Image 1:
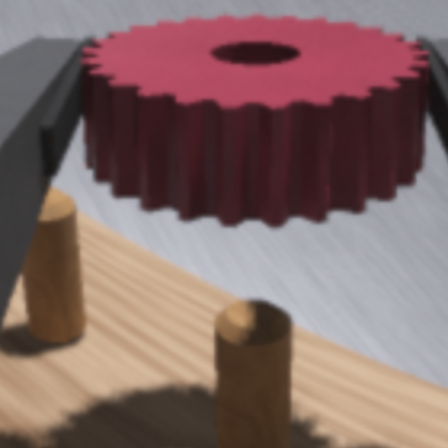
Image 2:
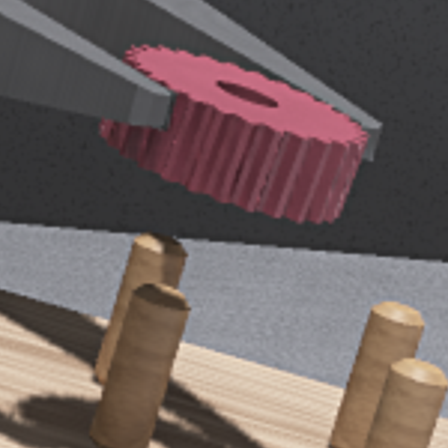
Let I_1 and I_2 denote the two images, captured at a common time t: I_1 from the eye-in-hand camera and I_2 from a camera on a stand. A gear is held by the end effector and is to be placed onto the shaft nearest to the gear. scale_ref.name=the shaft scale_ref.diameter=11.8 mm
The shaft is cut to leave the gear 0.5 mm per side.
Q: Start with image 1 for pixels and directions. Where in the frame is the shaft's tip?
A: x=253, y=312
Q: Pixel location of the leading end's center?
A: x=254, y=155
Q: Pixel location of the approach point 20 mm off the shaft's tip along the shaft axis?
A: x=253, y=205
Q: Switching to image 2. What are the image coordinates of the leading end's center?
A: x=218, y=171
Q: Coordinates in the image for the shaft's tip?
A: x=164, y=290
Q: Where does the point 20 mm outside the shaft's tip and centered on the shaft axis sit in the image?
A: x=194, y=192
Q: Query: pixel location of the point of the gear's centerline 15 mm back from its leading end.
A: x=245, y=98
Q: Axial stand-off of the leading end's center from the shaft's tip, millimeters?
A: 26 mm
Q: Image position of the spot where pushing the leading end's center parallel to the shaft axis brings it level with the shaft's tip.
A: x=179, y=298
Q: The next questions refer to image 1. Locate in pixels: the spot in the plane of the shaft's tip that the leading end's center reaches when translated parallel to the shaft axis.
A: x=254, y=295
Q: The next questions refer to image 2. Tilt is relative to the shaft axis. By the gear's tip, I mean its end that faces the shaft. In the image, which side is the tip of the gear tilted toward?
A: Left
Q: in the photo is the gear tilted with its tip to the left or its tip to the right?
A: left
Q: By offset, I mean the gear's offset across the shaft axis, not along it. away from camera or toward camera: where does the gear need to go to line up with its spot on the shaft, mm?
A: away from camera, 3 mm
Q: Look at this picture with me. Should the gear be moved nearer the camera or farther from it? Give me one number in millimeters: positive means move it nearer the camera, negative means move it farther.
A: -3 mm
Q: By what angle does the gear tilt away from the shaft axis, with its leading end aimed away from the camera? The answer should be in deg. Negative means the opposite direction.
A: +3
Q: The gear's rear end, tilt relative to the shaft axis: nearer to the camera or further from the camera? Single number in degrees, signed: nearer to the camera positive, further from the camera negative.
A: +3
